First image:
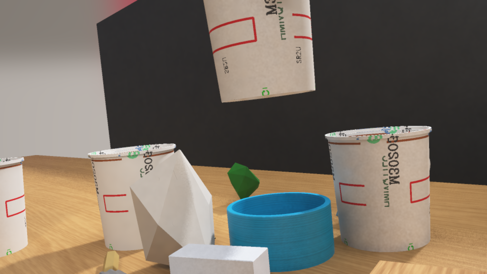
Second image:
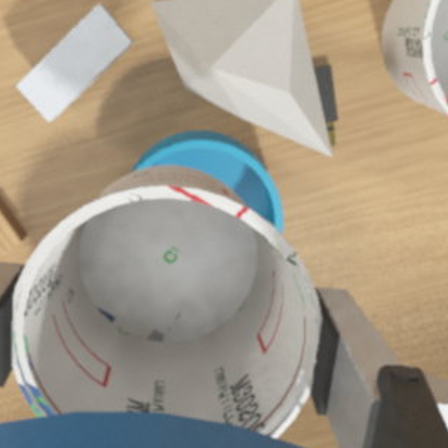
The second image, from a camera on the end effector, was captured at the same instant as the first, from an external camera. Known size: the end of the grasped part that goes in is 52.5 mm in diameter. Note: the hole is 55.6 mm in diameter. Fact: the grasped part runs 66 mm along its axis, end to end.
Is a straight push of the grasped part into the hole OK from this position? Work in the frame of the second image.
No. Move the grasped part 9.9 mm right and 5.2 mm down in the image. Then slide it straight in.
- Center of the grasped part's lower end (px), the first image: (268, 96)
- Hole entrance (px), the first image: (277, 203)
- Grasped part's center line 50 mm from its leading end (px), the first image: (257, 6)
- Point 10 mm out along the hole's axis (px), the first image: (276, 186)
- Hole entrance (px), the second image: (198, 224)
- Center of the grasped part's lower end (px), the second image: (167, 258)
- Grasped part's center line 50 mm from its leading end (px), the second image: (165, 315)
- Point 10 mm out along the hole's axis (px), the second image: (199, 230)
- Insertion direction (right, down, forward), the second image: [0.06, -0.33, 0.94]
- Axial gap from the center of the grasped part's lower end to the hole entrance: 63.1 mm
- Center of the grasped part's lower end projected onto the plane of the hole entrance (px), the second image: (172, 209)
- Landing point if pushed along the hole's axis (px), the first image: (278, 207)

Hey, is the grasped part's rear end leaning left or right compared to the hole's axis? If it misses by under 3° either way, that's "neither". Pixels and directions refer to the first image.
neither

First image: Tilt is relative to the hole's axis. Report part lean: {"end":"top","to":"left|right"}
{"end":"top","to":"left"}

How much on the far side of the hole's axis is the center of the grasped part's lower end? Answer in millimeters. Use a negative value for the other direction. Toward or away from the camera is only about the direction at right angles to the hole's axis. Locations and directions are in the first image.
-11.2

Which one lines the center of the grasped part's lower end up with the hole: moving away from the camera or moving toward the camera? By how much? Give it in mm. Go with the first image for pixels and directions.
Away, 11.2 mm
